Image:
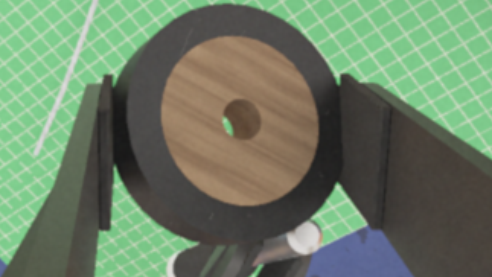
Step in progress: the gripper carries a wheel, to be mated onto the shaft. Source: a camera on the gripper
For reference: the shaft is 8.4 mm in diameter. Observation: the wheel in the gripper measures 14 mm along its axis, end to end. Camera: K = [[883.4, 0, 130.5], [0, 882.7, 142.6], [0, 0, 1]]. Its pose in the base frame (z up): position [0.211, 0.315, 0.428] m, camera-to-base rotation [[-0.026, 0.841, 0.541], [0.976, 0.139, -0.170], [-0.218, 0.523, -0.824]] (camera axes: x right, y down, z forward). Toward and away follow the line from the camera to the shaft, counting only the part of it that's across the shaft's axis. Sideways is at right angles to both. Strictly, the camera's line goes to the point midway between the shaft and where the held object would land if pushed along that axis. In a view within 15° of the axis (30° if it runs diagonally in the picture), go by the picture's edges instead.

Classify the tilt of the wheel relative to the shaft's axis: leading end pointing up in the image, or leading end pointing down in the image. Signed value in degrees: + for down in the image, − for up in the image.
-6
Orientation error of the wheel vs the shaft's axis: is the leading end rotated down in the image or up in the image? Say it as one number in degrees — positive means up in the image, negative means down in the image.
6
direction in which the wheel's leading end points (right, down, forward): [-0.32, 0.18, 0.93]
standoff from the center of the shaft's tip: 9.1 mm
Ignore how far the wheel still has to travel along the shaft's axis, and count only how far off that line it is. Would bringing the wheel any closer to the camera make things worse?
Yes
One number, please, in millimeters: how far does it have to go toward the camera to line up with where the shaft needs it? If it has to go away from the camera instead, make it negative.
-10.2 mm
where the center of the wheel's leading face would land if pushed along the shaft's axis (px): (205, 140)
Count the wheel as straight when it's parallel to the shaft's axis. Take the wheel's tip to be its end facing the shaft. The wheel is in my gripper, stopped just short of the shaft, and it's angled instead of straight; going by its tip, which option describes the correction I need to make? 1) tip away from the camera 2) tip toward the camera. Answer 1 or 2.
1
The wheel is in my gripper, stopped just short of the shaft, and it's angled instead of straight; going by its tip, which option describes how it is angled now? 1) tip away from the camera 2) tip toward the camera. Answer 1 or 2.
2
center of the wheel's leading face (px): (214, 132)
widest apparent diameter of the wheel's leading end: 227 px
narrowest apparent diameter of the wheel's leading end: 202 px
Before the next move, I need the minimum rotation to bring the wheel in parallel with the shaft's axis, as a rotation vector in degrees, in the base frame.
[8, 1, 8]
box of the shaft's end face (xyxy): [295, 222, 319, 247]
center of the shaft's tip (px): (307, 234)
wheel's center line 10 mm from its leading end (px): (234, 123)
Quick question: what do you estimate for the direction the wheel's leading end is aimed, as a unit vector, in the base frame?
[0.66, -0.45, -0.60]
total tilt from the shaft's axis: 11°
